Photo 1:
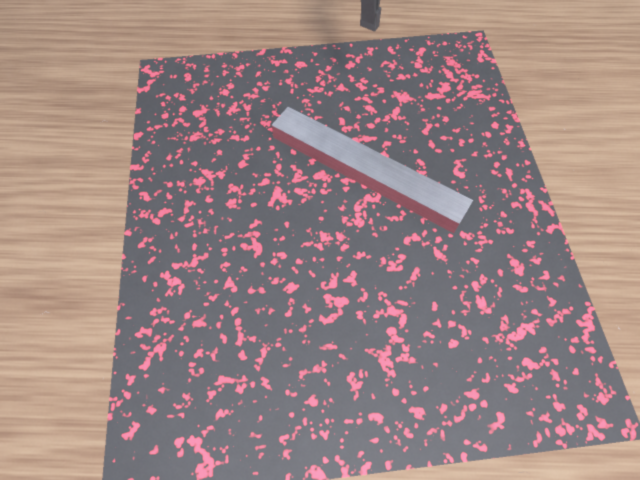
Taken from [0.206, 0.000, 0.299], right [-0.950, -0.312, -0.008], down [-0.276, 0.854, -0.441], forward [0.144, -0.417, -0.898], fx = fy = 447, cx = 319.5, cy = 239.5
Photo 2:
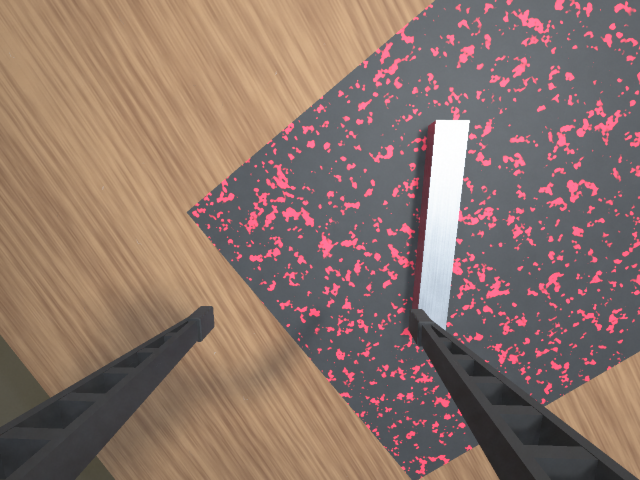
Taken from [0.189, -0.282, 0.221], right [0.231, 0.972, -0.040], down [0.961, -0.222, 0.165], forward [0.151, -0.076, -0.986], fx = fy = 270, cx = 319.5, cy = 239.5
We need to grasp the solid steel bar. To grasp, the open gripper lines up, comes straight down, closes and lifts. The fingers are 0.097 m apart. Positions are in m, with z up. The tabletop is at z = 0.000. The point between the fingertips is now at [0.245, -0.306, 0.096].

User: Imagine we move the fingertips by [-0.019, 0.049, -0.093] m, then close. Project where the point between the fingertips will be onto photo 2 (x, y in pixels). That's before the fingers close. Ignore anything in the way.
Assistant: [371, 232]

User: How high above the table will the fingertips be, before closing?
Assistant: 0.003 m

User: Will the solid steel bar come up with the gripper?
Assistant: No.
